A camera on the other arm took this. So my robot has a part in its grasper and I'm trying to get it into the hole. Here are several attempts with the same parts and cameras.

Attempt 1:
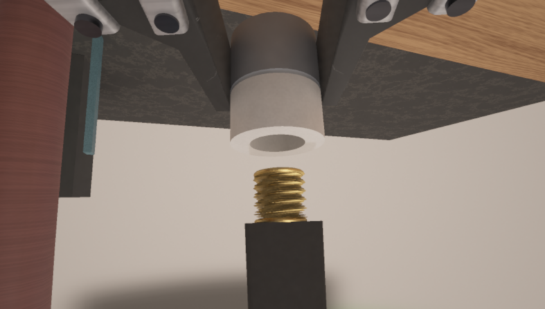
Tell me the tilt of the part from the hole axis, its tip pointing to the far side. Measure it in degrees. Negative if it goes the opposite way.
0
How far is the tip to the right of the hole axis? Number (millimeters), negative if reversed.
0.0
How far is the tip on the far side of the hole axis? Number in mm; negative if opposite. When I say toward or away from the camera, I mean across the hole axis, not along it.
0.0
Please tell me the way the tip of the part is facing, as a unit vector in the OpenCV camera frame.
[-0.04, -0.96, 0.28]

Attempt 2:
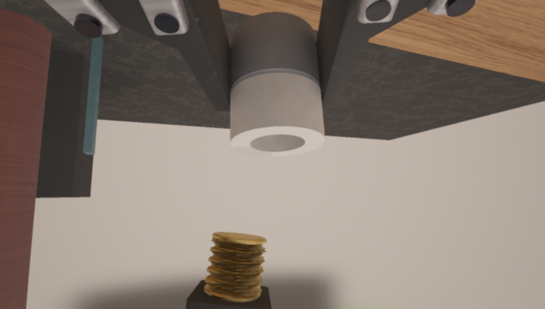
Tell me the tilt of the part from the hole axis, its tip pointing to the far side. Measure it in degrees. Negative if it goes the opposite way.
-5
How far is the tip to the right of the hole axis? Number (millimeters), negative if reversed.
-11.7
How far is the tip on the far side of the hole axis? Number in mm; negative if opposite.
-1.0
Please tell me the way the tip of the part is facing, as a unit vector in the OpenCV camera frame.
[0.12, -0.97, 0.20]

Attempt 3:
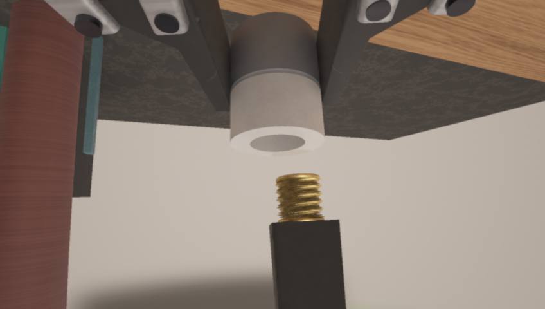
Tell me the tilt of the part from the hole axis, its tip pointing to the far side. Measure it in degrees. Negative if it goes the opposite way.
1
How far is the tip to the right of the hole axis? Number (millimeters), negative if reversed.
6.0
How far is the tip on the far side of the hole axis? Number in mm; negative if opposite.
11.7
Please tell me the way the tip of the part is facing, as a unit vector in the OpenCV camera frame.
[-0.05, -0.96, 0.29]

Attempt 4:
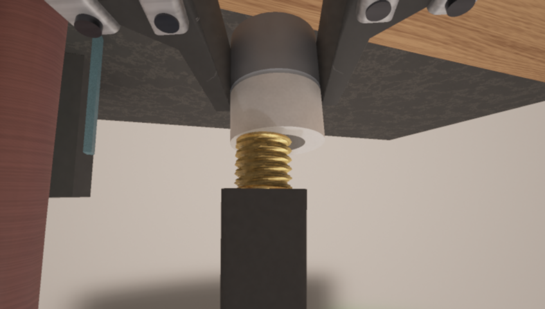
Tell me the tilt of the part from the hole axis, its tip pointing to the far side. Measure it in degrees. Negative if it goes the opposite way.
-1
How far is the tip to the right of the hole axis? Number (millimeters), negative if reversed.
-4.1
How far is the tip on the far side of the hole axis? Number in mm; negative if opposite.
-8.9
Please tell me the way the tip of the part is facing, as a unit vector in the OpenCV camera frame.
[0.00, -0.97, 0.26]
